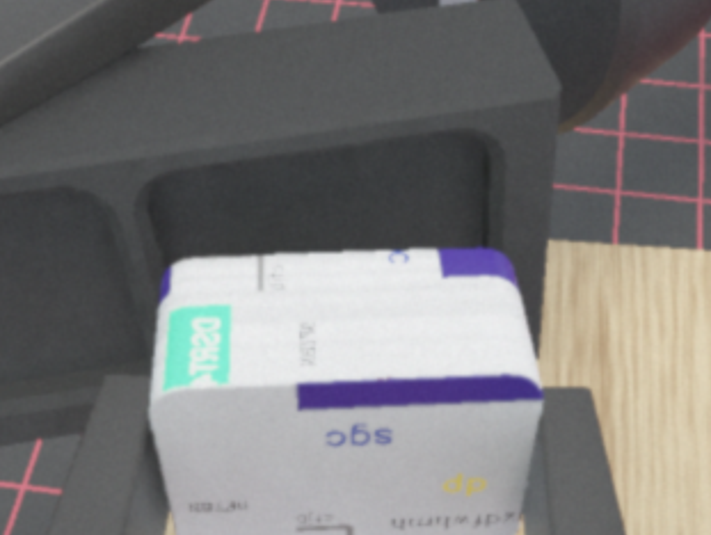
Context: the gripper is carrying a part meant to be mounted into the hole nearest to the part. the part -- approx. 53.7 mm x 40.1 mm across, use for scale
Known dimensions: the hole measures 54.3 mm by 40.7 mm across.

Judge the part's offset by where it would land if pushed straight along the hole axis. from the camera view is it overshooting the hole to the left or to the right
to the left

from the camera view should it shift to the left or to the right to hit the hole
to the right

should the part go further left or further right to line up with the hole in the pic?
further right

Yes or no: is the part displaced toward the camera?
No

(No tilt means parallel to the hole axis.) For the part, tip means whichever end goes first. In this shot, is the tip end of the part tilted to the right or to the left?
It's tilted to the right.

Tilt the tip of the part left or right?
Left

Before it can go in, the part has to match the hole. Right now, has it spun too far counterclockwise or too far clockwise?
clockwise

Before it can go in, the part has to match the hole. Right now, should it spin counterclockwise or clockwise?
counterclockwise
